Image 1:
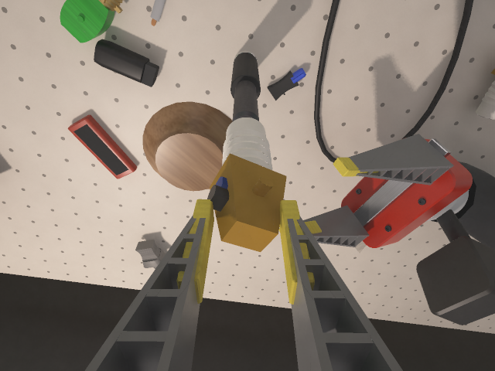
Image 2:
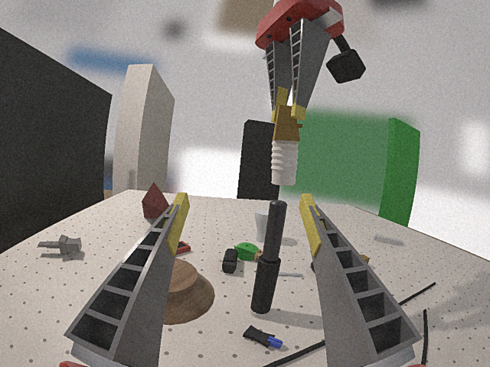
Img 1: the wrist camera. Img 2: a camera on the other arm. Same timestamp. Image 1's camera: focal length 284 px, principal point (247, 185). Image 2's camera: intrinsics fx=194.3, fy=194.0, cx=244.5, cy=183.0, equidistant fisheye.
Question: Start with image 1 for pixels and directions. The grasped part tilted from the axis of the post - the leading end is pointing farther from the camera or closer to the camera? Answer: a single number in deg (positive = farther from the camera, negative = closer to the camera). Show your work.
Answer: Leading end at (245, 134)
50 mm back along its center line: (248, 210)
If it were straight, that would be at (246, 201)
The difference has a component of 9.6 px farther from the camera
At about 2.07 px/mm, that's 9.6 / 2.07 = 4.6 mm
Its tail end leans asin(4.6 / 50) = 5° that way, so its leading end points closer to the camera
=> -5
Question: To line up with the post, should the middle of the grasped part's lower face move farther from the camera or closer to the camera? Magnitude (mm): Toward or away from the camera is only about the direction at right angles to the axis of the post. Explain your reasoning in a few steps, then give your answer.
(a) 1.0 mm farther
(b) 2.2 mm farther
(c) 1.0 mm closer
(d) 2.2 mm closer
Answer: Image 1: leading end at (245, 134), post at (245, 125)
Image 2: leading end at (283, 183), post at (278, 201)
Let g be the gap along the axis, d the offset away from image 1's camera, and s the offset to the right in image 1
s ≈ 0.0 mm
In image 1 it looks 4.6 mm out along the axis: 0.44 g + 0.9 d = 4.6
In image 2 it looks 14.8 mm out along the axis: 0.98 g - 0.11 d - 0.16 s = 14.8
Solving: g = 14.9 mm, d = -2.2 mm
=> b
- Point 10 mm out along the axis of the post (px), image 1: (245, 133)
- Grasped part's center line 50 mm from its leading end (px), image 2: (285, 122)
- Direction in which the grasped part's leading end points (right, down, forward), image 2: [-0.03, 0.98, 0.17]
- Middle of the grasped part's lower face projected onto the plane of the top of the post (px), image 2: (280, 201)
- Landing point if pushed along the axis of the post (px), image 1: (245, 121)
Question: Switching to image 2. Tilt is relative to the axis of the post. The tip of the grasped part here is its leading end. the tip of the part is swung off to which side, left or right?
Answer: right
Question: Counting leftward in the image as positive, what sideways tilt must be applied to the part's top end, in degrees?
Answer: -4°
